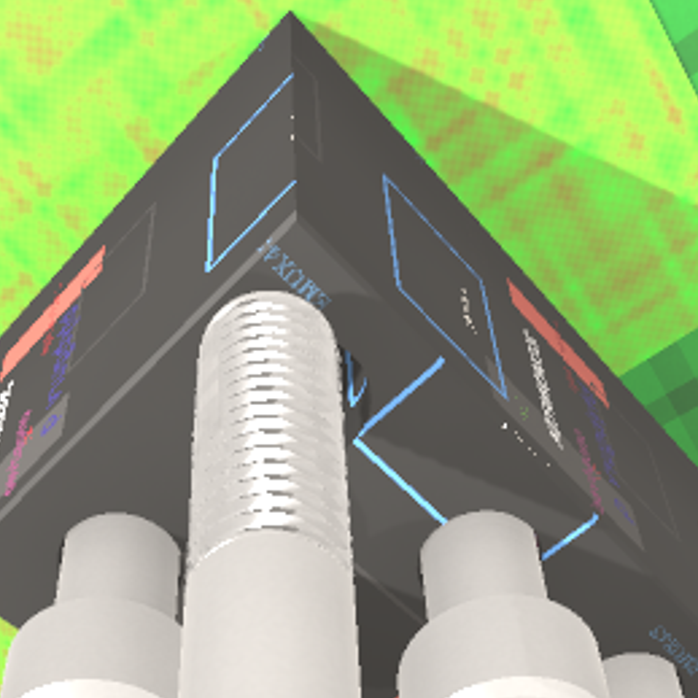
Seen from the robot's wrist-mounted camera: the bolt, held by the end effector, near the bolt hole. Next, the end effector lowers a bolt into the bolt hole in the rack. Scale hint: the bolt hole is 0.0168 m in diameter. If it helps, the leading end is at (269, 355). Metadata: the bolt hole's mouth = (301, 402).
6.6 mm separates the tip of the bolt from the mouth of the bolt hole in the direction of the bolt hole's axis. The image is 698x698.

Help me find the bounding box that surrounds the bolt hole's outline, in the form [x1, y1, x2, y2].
[232, 336, 371, 462]
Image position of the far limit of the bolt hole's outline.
(302, 462)
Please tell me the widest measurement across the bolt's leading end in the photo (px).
129 px
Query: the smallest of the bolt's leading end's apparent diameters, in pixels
120 px
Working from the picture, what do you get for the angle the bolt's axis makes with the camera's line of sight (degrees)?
28.8°
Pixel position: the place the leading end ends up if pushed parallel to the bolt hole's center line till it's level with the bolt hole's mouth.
(269, 325)
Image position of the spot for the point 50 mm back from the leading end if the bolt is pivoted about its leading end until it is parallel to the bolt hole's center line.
(269, 646)
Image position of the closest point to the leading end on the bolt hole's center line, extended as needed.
(302, 432)
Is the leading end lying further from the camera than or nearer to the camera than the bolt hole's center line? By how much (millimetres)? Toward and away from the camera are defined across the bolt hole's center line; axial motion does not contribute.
nearer, 10 mm
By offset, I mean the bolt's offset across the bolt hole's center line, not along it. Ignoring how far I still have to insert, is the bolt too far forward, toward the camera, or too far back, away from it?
It's too far forward.
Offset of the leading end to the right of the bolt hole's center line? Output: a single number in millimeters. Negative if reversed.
-4
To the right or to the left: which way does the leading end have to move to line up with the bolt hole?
right
